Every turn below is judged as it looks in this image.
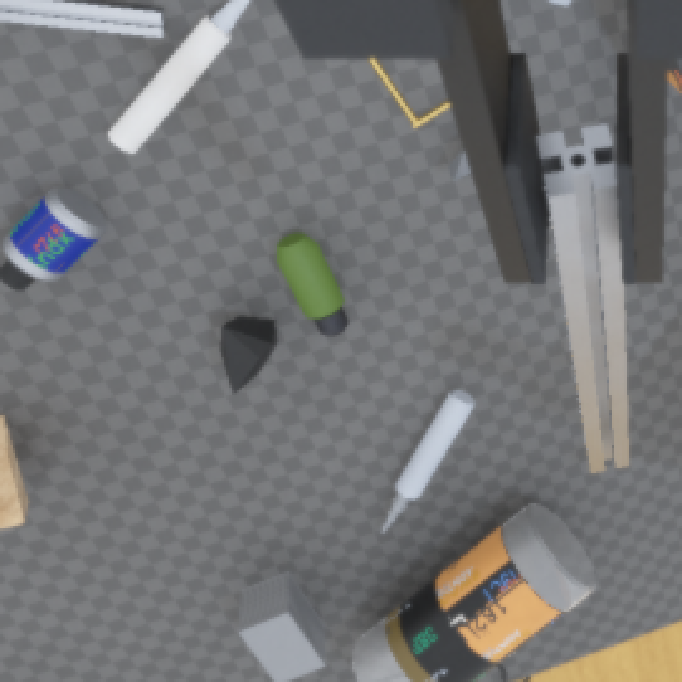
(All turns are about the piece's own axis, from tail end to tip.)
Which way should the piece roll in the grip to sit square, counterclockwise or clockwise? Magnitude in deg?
12° clockwise
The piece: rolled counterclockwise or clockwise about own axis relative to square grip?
Counterclockwise
